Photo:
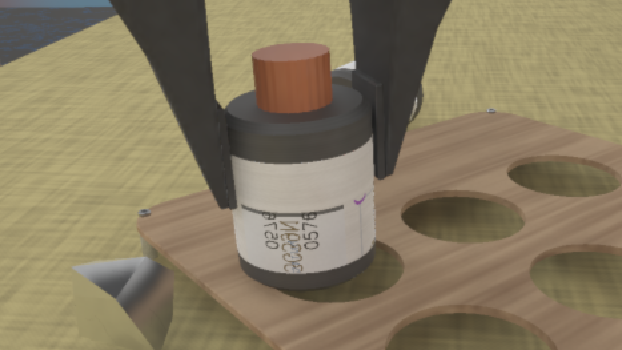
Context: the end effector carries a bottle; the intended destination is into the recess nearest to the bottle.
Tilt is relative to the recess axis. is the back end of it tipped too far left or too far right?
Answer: left
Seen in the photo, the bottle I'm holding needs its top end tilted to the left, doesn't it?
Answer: No
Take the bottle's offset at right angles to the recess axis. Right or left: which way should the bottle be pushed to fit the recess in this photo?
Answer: It should be pushed to the right.
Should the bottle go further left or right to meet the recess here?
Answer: right
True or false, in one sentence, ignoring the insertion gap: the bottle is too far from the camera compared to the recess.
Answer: True, it is too far from the camera.
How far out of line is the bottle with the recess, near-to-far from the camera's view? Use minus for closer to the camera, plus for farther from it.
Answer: +2.3 mm
